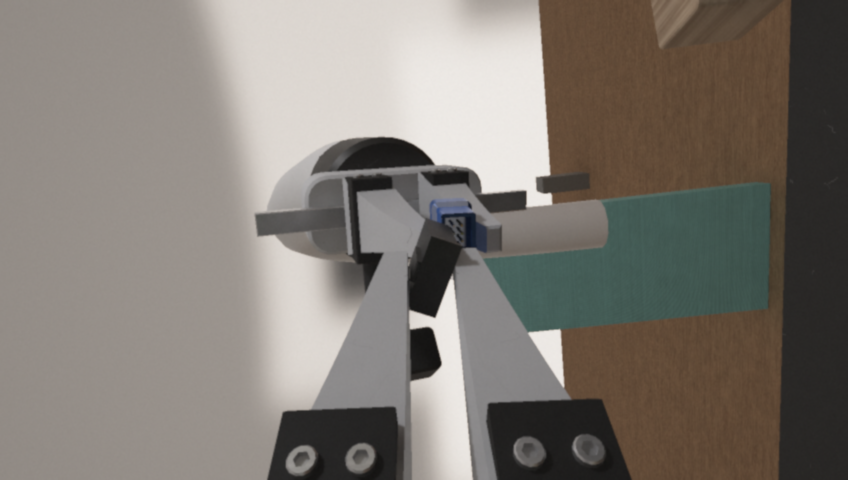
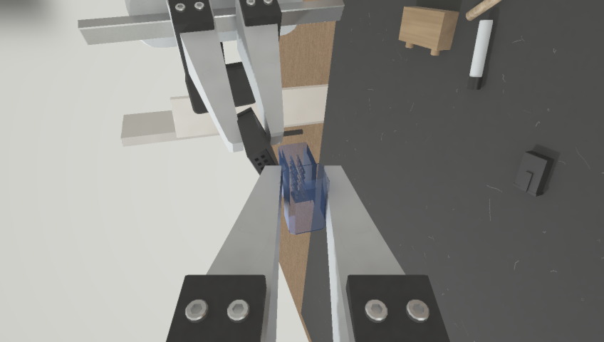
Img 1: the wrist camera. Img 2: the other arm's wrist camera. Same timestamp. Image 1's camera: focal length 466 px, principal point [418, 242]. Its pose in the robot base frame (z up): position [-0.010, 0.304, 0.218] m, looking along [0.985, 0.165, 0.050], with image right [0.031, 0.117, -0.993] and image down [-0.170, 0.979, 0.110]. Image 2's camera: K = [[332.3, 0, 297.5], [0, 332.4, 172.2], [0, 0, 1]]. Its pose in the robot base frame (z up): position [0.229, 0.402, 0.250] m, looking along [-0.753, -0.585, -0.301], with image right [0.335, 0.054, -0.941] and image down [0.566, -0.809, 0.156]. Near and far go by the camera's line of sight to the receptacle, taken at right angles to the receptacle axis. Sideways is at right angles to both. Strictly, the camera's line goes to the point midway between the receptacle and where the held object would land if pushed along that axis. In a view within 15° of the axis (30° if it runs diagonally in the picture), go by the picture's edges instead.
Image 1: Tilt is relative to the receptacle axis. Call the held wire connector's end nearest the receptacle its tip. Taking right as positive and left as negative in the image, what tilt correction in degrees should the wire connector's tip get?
-2°
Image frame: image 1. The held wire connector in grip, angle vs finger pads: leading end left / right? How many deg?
left, 2°
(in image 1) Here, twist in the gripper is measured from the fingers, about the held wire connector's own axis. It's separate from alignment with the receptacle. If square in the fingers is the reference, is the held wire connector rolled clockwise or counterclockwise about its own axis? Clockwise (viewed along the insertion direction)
clockwise
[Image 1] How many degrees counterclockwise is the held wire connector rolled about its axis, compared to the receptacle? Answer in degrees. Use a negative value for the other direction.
-21
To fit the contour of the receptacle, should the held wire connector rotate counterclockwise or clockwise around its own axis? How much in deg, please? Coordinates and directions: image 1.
counterclockwise, 21°
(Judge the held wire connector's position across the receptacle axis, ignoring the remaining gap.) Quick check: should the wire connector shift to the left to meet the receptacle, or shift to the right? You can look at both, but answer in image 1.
It should shift to the right.
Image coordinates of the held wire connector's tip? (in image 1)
[427, 249]
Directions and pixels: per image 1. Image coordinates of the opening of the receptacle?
[459, 246]
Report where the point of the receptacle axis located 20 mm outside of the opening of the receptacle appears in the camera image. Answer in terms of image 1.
[470, 264]
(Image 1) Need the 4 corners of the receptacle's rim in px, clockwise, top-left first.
[445, 218], [471, 216], [472, 274], [447, 276]
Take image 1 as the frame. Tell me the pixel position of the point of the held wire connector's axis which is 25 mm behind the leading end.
[432, 272]
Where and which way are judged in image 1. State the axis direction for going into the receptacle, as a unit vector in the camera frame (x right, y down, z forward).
[-0.07, -0.22, 0.97]
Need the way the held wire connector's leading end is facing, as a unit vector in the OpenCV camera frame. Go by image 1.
[-0.03, -0.23, 0.97]
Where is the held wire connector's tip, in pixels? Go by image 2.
[266, 169]
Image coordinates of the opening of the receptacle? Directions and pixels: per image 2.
[292, 166]
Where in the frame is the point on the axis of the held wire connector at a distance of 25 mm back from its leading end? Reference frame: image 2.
[254, 133]
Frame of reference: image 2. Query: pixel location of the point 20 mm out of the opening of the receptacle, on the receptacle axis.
[282, 137]
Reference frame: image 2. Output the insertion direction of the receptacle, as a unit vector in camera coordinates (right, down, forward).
[0.24, 0.63, -0.74]
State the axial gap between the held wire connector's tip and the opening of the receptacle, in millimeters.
1 mm
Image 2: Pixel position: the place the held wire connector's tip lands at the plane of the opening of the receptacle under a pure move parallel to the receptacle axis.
[267, 170]
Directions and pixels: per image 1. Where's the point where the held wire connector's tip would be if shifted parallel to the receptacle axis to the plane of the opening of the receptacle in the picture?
[427, 248]
